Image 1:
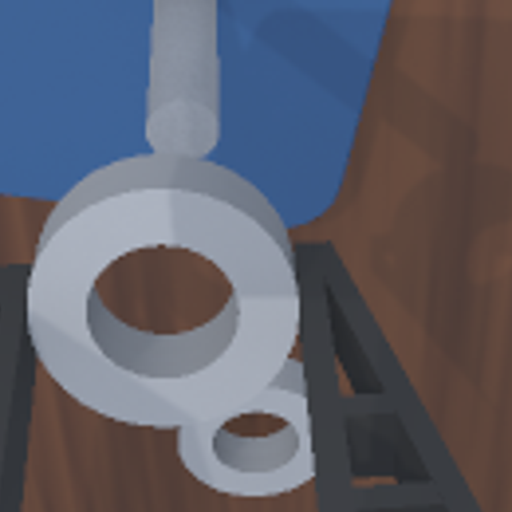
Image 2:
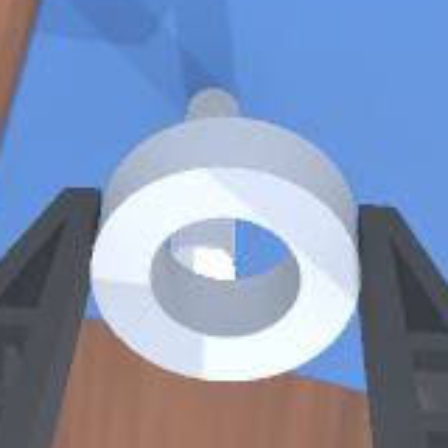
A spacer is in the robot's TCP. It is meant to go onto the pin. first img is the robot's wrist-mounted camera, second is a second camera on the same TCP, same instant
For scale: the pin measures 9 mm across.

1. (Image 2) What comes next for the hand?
Tilt the spacer's tail end 10° to the near side, pivoting on its leading end. Shift the spacer 3 mm left and 13 mm to the far side. Then guide it straight on.

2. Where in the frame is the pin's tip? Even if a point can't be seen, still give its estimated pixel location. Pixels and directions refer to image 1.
[182, 131]

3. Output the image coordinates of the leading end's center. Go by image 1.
[164, 272]

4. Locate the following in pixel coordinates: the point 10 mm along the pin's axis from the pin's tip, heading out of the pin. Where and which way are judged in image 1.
[181, 176]

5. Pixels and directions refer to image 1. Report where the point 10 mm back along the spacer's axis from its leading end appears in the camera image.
[162, 312]

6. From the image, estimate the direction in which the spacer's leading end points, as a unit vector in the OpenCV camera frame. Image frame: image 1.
[-0.01, -0.56, 0.83]

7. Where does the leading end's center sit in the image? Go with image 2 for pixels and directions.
[228, 222]

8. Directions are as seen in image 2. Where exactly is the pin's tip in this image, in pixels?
[200, 272]

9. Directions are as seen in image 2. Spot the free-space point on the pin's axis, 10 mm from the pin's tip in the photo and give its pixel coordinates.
[197, 312]

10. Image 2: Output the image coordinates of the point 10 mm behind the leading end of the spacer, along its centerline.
[225, 276]

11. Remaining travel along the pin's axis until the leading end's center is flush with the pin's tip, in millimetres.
11 mm

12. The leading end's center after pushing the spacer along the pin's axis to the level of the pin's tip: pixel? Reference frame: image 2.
[230, 183]

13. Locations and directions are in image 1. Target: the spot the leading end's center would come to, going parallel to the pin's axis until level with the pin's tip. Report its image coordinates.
[166, 220]
